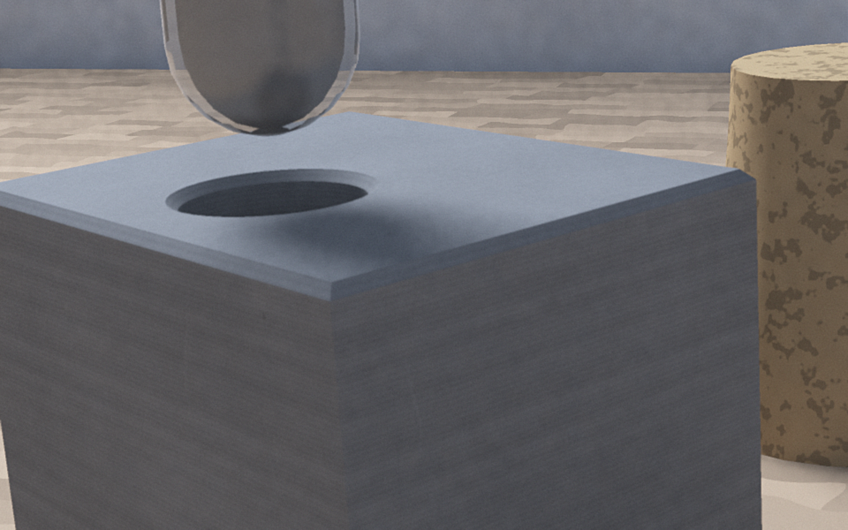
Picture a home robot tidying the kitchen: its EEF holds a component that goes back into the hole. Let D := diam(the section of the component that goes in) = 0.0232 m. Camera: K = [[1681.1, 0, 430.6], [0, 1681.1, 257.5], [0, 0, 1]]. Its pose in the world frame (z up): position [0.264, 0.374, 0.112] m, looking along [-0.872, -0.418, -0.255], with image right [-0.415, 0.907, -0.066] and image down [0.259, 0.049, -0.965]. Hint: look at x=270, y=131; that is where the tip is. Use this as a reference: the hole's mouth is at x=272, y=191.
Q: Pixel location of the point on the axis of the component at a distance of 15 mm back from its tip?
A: x=260, y=8

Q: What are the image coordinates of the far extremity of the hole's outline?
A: x=270, y=172

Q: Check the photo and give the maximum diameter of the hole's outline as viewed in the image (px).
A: 191 px

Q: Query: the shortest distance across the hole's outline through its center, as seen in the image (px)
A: 40 px

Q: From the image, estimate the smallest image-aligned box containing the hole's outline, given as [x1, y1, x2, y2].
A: [176, 171, 367, 214]

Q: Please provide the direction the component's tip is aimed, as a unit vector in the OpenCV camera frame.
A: [0.05, 0.95, 0.32]

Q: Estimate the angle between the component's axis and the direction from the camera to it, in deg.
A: 75.8°

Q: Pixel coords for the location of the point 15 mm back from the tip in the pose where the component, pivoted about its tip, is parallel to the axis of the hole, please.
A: x=259, y=7

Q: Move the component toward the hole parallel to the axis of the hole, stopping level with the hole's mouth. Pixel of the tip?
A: x=276, y=200

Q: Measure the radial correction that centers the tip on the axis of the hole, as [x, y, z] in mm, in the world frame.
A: [-4.3, -3.1, 0.0]

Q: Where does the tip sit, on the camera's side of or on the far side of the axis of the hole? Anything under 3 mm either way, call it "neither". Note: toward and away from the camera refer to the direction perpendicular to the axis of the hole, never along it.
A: Camera's side

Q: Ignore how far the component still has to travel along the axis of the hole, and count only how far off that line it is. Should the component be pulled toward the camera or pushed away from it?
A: pushed

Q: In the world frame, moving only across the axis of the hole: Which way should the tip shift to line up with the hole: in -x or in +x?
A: -x

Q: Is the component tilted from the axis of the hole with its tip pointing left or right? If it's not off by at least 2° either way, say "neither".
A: neither

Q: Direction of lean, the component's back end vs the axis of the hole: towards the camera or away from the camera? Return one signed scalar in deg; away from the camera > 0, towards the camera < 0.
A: -4.1

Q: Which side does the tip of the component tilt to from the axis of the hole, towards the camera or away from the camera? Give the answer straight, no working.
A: Away

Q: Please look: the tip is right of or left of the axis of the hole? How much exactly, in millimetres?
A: Right, 0.4 mm

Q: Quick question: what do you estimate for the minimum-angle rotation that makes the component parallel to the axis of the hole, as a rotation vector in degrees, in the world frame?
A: [2, -3, 0]

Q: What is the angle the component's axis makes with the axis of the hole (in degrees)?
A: 4.1°
